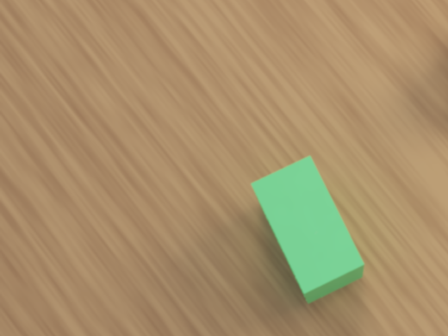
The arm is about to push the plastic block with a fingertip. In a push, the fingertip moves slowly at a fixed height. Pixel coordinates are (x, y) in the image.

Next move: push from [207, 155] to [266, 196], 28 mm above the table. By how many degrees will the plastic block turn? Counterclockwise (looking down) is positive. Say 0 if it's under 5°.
0

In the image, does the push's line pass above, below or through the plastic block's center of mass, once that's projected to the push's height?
Through it

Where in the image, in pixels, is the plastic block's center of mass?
[309, 232]

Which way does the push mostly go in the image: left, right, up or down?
right
